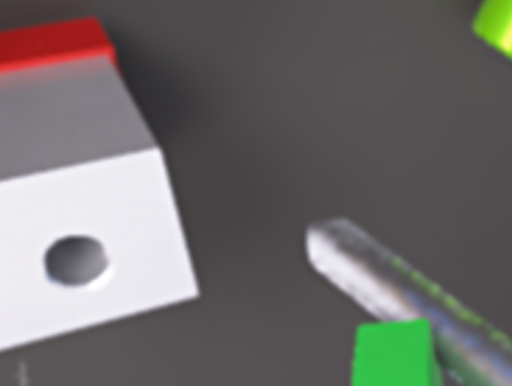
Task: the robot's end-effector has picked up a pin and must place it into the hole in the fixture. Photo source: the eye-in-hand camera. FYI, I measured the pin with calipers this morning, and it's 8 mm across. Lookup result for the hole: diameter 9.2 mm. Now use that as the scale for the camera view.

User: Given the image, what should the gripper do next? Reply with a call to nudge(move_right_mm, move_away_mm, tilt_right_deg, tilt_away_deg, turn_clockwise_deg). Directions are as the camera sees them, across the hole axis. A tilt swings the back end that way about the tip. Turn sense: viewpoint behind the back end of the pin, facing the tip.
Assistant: nudge(-32.0, 2.2, -13, -3, 0)
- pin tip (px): (315, 230)
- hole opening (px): (78, 263)
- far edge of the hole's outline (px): (93, 285)
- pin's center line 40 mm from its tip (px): (498, 371)
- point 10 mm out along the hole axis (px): (91, 299)
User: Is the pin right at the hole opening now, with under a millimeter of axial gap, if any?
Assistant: no
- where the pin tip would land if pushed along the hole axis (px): (271, 167)
